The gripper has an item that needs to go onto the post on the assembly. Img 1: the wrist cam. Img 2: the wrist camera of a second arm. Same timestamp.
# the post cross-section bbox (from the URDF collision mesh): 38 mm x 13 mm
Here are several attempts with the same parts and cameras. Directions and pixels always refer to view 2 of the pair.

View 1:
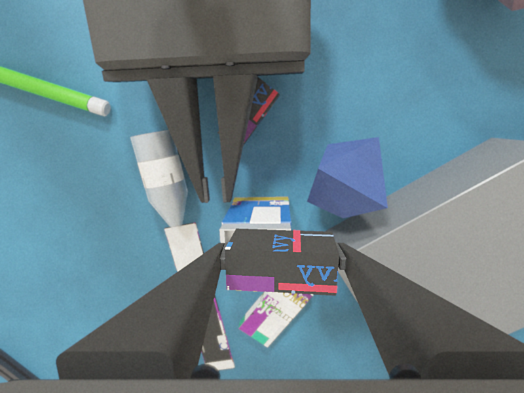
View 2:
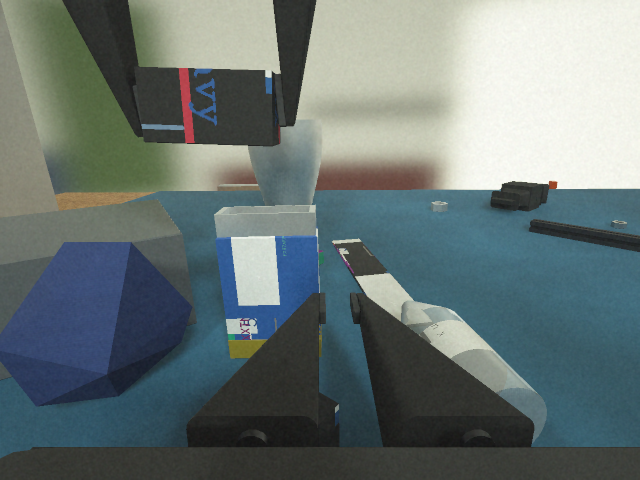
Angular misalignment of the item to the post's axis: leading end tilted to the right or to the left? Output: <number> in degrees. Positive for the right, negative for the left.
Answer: -3
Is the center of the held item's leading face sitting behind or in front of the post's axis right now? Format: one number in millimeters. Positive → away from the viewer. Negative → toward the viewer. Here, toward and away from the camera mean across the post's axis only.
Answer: -3.7
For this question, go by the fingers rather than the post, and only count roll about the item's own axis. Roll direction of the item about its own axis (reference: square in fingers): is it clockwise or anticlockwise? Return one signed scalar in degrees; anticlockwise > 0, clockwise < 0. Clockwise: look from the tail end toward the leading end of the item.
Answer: 0
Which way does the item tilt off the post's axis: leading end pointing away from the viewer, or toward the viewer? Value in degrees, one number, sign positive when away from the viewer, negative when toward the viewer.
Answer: 1
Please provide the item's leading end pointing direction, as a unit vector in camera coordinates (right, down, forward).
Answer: [-0.03, 0.95, 0.32]
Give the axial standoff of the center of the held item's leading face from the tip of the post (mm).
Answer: 25.9 mm

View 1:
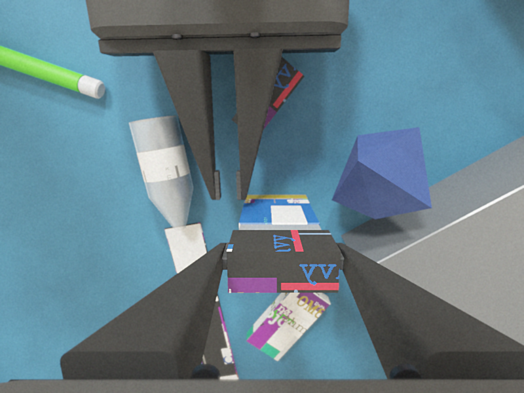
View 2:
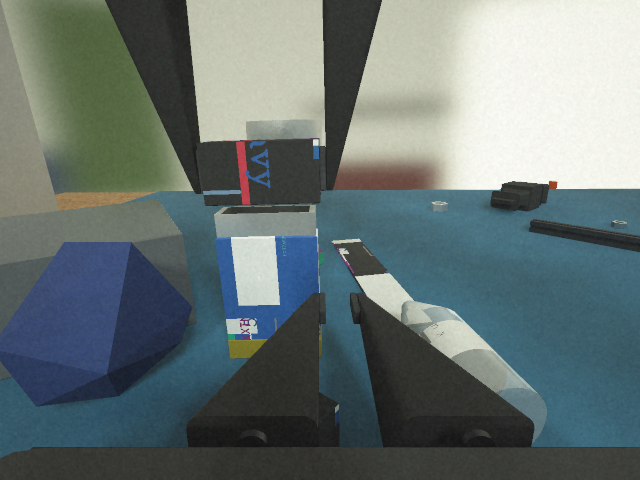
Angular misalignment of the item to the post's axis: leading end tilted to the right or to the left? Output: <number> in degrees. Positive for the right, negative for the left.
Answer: 0
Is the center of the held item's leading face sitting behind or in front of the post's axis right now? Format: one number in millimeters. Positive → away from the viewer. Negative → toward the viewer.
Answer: 0.0
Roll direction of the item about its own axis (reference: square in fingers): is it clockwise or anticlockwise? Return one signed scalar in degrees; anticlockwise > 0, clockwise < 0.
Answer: 0
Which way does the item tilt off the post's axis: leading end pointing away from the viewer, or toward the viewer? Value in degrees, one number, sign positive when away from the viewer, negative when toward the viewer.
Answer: 0
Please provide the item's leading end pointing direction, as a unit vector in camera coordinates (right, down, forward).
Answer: [0.03, 0.95, 0.32]
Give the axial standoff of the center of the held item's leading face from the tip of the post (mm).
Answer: 3.8 mm
